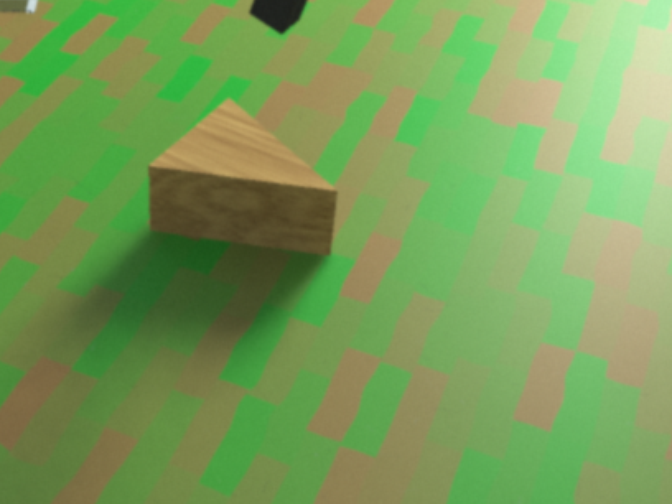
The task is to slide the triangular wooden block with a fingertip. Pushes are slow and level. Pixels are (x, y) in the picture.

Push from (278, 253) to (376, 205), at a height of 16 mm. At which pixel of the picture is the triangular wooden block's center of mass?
(236, 182)

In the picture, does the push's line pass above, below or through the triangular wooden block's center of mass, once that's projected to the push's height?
Below it

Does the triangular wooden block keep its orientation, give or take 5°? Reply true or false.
false
